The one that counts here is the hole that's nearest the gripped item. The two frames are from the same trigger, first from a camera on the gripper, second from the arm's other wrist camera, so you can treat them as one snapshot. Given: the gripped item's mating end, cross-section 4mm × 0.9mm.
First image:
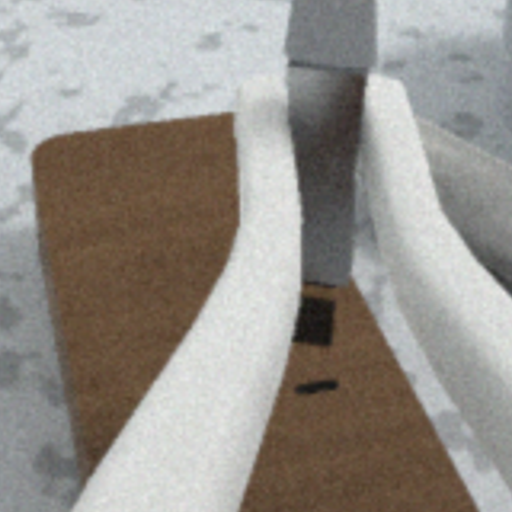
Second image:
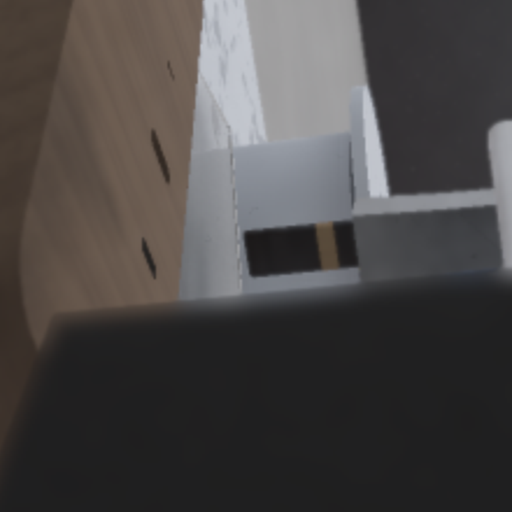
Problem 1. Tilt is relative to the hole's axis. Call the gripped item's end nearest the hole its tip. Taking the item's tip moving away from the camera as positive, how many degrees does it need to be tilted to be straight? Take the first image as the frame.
-2°
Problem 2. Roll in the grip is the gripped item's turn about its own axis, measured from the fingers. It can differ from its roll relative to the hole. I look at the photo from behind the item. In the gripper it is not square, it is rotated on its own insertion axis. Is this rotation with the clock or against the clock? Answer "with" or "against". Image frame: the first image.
with
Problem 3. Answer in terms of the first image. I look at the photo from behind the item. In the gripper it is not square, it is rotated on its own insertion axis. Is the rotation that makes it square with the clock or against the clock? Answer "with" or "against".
against
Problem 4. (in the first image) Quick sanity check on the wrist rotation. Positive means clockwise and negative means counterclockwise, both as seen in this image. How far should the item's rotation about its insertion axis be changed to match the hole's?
-27°
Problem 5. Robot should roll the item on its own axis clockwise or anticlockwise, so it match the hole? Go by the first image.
anticlockwise
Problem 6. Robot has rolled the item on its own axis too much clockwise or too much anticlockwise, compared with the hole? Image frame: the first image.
clockwise
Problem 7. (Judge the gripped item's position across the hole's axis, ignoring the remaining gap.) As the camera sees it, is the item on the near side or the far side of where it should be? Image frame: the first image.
the near side
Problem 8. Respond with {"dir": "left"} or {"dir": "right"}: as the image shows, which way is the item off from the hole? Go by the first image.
{"dir": "left"}
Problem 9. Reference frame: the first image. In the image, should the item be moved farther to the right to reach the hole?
Yes
